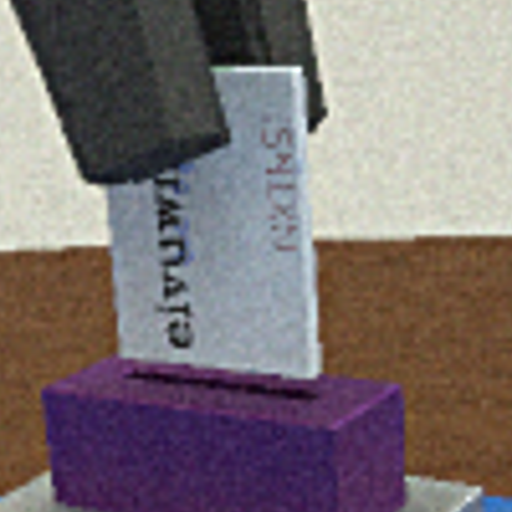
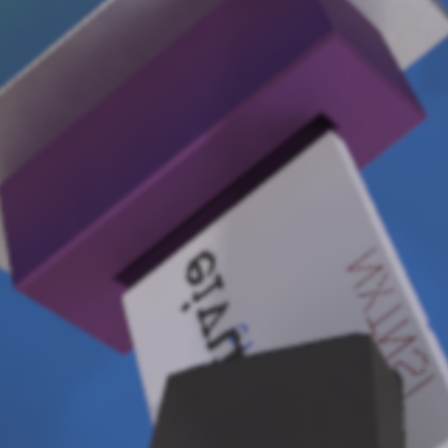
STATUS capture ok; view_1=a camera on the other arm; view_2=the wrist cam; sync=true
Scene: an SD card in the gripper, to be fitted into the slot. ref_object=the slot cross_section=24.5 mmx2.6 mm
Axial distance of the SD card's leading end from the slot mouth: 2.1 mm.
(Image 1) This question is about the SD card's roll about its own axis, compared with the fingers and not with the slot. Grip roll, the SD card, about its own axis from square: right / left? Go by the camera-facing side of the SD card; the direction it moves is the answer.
Right
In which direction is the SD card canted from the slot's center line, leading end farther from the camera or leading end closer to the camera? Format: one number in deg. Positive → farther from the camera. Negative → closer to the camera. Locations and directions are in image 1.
0
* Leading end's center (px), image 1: [217, 366]
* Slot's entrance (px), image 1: [217, 384]
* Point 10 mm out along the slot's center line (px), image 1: [210, 294]
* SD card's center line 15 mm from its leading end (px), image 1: [207, 229]
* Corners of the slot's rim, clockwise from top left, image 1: [118, 376], [132, 370], [322, 393], [310, 400]
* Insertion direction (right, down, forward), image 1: [0.07, 0.89, 0.46]
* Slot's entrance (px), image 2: [224, 204]
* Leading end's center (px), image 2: [231, 219]
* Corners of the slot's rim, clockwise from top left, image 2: [112, 280], [321, 113], [338, 127], [131, 292]
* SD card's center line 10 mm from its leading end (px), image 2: [260, 302]
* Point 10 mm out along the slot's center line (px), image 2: [252, 285]
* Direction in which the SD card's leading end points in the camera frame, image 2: [-0.29, -0.53, 0.80]
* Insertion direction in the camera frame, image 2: [-0.29, -0.53, 0.80]
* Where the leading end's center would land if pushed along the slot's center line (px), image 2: [226, 203]
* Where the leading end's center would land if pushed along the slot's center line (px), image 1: [219, 384]
